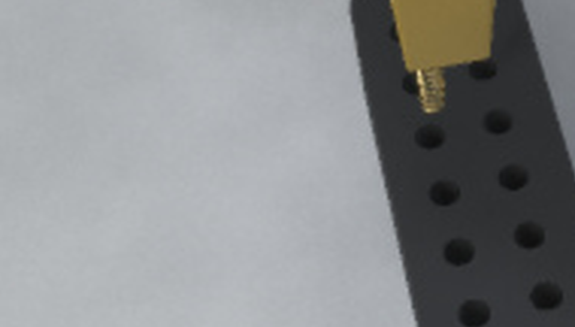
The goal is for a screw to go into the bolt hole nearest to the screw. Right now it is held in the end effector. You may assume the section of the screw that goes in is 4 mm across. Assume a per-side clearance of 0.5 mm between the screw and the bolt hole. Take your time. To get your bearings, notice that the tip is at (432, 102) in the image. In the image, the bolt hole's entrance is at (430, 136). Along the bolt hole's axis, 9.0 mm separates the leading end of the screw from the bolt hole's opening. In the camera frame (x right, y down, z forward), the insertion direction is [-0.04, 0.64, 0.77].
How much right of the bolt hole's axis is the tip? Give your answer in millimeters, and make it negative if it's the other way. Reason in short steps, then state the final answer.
Tip at (432, 102), bolt hole at (430, 136)
Gap along the axis ≈ 9.0 mm
Pushed straight in, it lands at (437, 135)
Its miss has a component of 6.8 px right
Scale that way ≈ 6.3 px/mm
Offset = 6.8 / 6.3 = 1.1 mm
Answer: 1.1
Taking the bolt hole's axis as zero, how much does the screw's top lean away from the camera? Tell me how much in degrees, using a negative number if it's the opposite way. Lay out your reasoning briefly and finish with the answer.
If it were straight, the screw would be seen about 36° from end-on
It's seen about 29° from end-on
Its top leans 36 - 29 = 7° towards the camera, so its tip points away from the camera
Answer: -7
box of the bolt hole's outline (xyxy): [414, 123, 445, 149]
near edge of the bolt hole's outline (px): (432, 149)
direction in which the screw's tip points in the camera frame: [-0.08, 0.53, 0.84]
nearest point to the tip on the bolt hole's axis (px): (426, 103)
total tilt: 8 degrees
